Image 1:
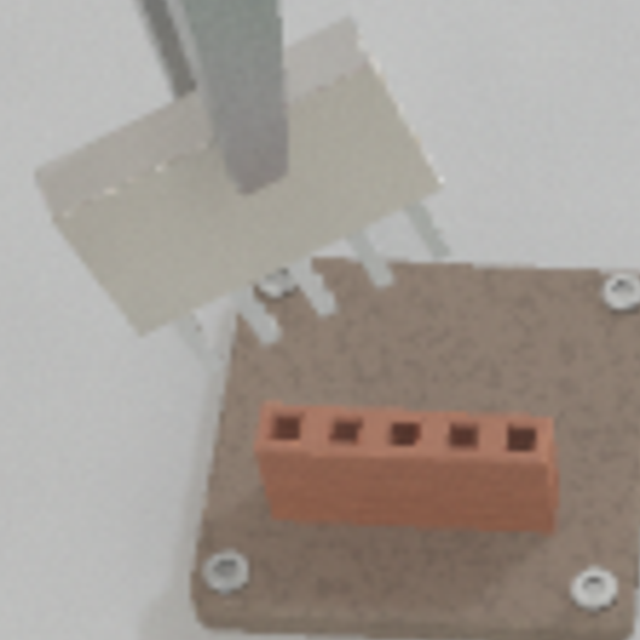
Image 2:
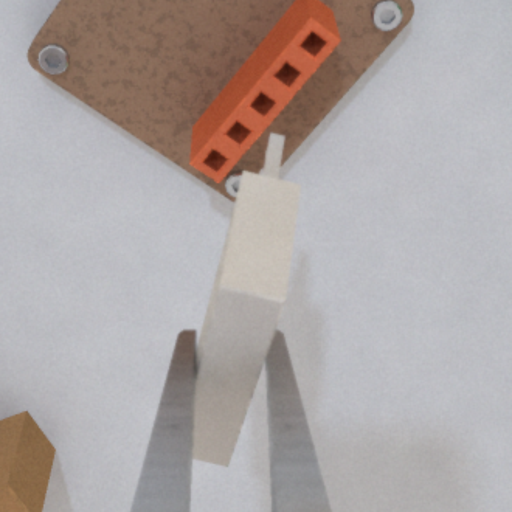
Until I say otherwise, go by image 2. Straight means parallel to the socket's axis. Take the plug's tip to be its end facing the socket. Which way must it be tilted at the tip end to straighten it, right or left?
left
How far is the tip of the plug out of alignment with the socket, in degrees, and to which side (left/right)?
9 degrees, right
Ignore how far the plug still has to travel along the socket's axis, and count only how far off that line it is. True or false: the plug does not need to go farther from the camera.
True
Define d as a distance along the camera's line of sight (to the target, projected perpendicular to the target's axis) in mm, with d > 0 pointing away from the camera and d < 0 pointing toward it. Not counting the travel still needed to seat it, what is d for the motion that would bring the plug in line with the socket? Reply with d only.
-5.8
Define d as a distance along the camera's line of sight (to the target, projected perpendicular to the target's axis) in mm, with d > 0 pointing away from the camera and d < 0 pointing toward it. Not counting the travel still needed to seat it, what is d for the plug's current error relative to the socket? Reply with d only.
5.8
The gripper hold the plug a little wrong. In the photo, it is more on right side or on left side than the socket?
Left side
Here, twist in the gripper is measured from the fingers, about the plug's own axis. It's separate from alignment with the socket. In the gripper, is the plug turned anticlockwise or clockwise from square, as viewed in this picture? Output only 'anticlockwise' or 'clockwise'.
clockwise
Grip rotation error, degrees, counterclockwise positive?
-11°
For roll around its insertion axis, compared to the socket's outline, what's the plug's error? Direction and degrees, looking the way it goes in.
Counterclockwise 26°
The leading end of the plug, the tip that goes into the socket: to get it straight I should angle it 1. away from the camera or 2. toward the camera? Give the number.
1
